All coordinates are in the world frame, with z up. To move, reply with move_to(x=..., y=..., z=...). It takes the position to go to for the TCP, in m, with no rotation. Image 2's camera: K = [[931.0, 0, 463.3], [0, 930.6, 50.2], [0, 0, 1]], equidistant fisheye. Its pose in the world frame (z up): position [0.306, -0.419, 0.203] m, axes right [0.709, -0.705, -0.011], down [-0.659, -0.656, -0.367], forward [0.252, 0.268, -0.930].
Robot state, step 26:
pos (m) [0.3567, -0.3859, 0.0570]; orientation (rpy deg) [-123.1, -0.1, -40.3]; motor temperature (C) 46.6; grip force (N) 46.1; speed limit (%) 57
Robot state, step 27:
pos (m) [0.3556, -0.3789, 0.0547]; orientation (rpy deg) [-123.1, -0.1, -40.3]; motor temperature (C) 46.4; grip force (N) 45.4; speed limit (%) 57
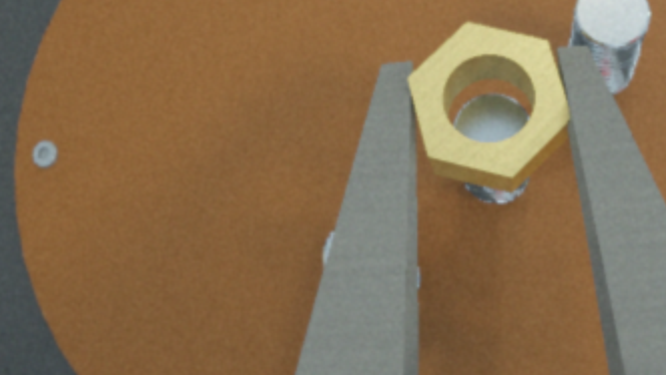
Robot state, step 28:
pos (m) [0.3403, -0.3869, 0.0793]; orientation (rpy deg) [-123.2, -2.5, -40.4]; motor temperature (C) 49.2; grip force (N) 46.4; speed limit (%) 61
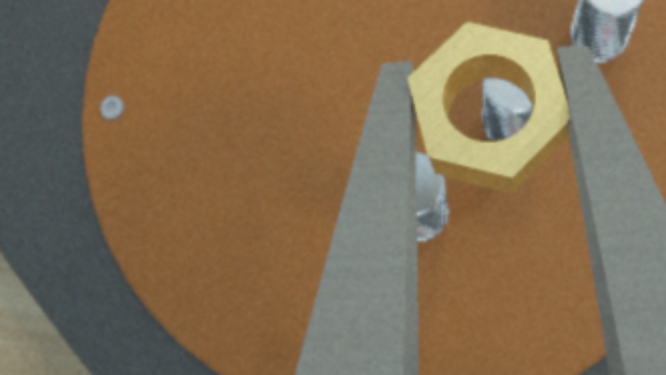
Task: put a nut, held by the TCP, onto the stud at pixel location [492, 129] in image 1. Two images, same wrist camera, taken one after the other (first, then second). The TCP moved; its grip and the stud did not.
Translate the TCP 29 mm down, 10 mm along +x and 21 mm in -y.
move_to(x=0.3503, y=-0.4079, z=0.0503)

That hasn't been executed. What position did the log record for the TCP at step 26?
[0.3567, -0.3859, 0.0570]
